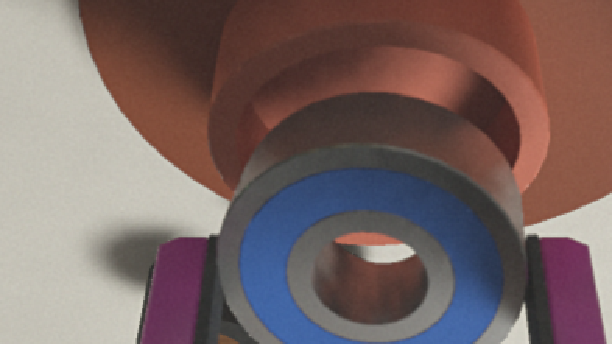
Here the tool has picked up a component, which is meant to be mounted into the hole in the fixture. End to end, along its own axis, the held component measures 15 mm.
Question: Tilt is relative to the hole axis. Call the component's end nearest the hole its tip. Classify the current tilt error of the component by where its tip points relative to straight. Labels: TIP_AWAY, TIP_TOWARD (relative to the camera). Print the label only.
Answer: TIP_AWAY
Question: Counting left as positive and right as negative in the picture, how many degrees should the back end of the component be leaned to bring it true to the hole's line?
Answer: -6°
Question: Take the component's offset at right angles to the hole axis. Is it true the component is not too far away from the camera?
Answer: No
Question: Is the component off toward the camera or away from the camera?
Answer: away from the camera
